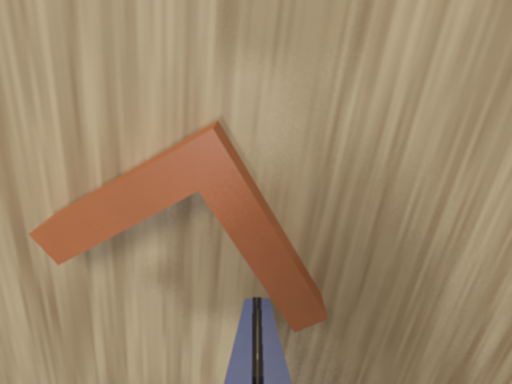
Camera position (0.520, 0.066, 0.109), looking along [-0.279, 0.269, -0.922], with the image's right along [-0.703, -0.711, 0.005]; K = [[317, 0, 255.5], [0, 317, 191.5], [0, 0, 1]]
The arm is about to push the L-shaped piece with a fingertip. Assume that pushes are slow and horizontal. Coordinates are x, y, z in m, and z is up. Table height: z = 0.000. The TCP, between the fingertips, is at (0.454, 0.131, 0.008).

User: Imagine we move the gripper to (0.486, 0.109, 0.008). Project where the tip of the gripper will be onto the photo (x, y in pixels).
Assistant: (235, 223)

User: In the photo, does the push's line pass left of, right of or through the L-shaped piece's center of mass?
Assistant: Right of it

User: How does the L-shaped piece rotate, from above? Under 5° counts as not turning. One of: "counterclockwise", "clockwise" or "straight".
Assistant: counterclockwise

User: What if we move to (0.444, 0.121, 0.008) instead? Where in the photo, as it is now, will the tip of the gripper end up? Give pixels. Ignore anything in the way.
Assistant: (291, 305)
